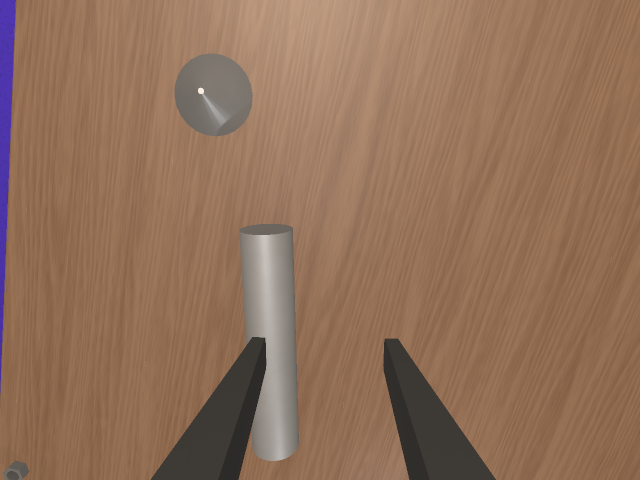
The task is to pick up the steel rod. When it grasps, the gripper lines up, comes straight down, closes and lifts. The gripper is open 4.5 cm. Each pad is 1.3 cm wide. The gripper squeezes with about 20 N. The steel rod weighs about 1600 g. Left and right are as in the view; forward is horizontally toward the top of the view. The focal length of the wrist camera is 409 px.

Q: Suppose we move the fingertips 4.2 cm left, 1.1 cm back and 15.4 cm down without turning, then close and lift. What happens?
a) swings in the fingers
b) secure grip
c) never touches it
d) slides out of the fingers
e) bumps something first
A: a

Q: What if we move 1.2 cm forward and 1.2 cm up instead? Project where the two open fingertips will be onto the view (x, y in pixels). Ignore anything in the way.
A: (259, 337) and (389, 338)

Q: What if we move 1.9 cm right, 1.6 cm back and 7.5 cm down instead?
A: (318, 310) and (397, 310)
